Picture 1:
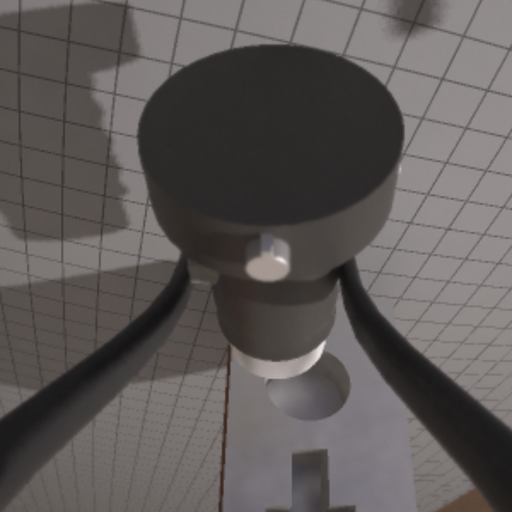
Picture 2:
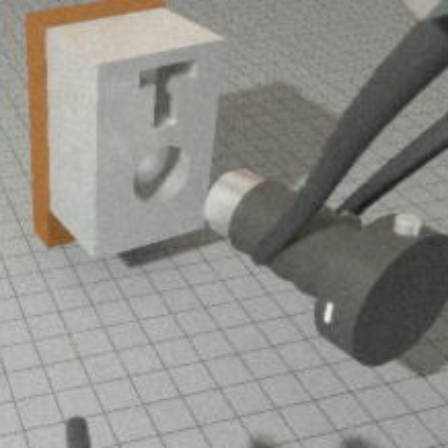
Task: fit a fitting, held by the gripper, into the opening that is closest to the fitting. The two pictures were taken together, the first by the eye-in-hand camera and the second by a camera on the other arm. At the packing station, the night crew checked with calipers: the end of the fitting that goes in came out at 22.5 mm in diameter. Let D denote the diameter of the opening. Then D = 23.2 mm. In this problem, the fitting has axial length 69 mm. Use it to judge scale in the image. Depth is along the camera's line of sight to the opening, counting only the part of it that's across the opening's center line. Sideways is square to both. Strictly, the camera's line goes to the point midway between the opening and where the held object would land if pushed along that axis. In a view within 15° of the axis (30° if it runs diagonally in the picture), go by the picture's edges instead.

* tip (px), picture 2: (229, 199)
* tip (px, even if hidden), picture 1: (277, 338)
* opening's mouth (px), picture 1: (308, 382)
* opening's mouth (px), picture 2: (161, 175)
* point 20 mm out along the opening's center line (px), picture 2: (193, 201)
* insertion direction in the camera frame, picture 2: [-0.40, -0.49, 0.77]
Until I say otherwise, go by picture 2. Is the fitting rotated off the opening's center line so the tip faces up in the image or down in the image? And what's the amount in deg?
down, 6 degrees
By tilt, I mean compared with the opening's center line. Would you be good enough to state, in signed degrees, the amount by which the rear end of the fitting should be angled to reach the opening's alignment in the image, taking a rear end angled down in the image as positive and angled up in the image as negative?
+6°
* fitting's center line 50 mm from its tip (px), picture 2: (349, 269)
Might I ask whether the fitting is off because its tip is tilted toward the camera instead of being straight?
Yes
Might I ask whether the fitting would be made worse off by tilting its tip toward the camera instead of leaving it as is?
Yes
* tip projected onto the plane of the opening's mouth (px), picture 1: (269, 384)
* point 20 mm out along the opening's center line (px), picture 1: (318, 347)
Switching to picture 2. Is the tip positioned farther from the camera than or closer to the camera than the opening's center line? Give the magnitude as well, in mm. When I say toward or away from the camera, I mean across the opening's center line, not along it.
farther, 7 mm
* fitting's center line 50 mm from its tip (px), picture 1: (272, 202)
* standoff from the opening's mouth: 25 mm
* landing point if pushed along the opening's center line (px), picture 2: (186, 166)
